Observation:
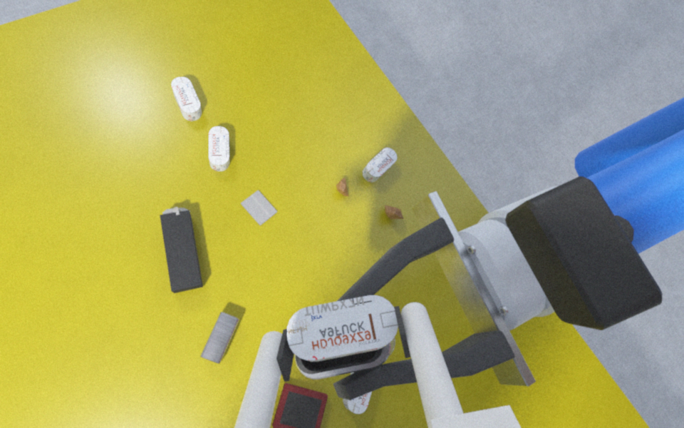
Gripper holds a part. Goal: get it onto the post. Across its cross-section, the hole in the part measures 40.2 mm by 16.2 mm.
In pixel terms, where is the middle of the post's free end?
(338, 349)
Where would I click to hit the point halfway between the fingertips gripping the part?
(343, 328)
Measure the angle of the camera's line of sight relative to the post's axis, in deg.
9.7 degrees
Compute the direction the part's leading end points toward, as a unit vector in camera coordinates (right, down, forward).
[0.01, 0.37, 0.93]
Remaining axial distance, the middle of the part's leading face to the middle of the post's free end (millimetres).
Hard to tell when looking along the axis: roughly 0 to 8 mm. A look from the side would help.
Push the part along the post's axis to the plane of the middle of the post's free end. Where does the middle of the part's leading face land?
(344, 331)
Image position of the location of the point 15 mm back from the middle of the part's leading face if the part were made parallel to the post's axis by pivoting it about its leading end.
(337, 331)
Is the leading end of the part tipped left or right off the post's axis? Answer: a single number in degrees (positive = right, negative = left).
-7.9
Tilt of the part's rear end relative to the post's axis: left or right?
right
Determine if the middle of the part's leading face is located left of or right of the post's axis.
right
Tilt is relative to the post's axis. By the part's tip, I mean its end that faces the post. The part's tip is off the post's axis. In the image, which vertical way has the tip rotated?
Down
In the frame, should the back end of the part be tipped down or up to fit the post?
down
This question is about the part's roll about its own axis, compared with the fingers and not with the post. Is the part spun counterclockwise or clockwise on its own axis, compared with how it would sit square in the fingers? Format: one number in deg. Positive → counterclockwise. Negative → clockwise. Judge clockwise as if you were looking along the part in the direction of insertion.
0.2
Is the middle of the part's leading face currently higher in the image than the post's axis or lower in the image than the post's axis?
higher
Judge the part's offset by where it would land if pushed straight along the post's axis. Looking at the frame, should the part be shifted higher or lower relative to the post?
Lower
